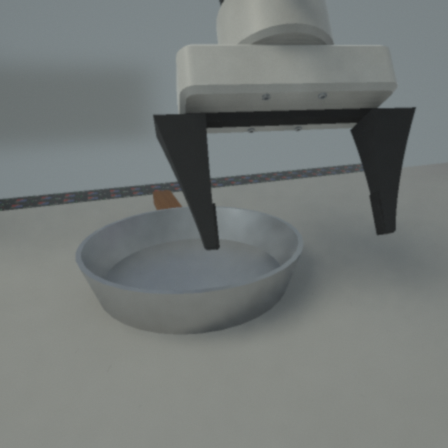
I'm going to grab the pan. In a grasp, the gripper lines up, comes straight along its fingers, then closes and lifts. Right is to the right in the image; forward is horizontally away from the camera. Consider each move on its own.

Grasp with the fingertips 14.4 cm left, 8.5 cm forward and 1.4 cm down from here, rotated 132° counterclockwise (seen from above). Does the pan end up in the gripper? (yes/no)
no

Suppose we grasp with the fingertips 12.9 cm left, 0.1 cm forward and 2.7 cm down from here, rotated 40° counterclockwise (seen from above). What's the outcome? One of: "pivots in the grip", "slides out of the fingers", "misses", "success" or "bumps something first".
pivots in the grip
